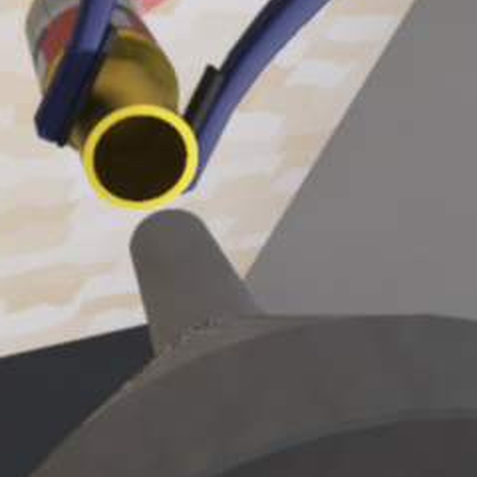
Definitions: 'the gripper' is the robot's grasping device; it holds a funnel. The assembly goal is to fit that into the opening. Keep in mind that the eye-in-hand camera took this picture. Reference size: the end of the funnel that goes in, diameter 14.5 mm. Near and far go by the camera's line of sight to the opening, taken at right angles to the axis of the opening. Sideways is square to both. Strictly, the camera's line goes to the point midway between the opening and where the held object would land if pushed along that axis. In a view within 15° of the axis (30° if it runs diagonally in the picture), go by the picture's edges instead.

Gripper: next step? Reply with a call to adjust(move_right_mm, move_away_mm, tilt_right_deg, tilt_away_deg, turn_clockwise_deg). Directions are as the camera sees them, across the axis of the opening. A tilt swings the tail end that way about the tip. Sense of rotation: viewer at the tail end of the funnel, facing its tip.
adjust(1.2, -1.1, 0, 0, 0)
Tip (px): [170, 245]
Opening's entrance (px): [140, 158]
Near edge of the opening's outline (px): [122, 118]
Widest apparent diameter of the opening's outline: 97 px
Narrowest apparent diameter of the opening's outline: 87 px
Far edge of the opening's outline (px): [157, 198]
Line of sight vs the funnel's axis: 31°
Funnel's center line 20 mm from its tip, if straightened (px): [205, 326]
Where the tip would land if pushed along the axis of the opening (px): [136, 167]
